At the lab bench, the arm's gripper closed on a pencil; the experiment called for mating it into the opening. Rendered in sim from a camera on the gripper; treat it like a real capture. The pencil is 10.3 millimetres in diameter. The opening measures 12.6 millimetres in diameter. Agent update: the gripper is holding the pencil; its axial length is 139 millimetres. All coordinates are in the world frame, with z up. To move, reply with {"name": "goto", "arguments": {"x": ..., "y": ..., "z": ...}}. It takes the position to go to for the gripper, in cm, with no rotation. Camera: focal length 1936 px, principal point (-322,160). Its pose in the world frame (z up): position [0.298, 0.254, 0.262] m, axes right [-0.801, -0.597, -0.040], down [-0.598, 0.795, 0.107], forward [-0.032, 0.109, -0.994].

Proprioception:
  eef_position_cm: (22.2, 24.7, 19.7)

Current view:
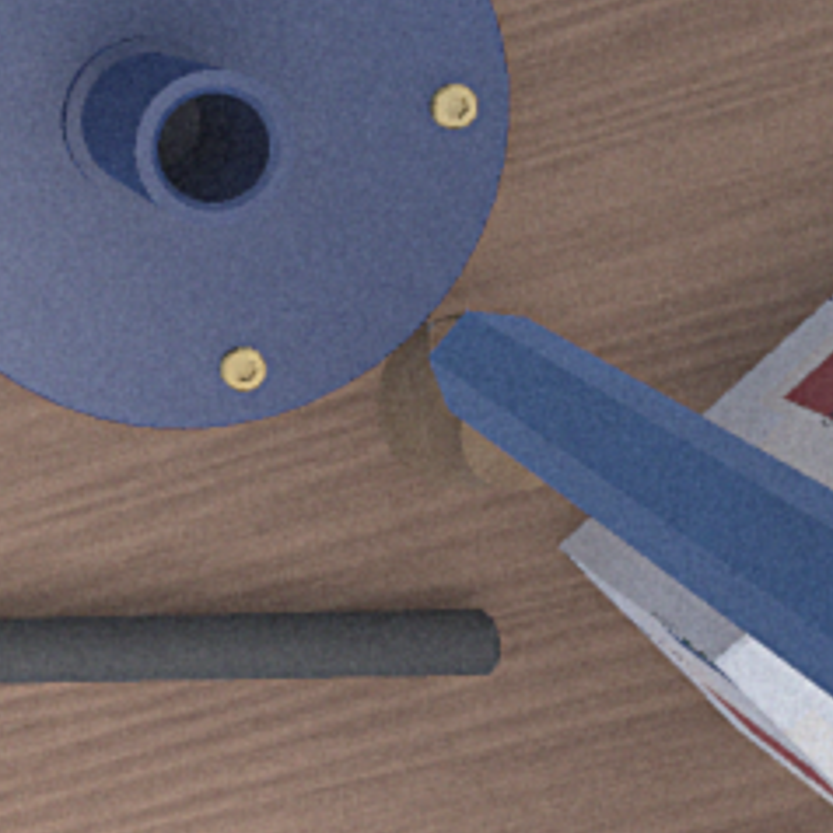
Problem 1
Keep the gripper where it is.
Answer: {"name": "goto", "arguments": {"x": 22.2, "y": 24.7, "z": 19.7}}
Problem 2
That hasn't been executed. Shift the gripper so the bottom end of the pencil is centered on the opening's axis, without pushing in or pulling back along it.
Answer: {"name": "goto", "arguments": {"x": 23.9, "y": 24.4, "z": 19.7}}
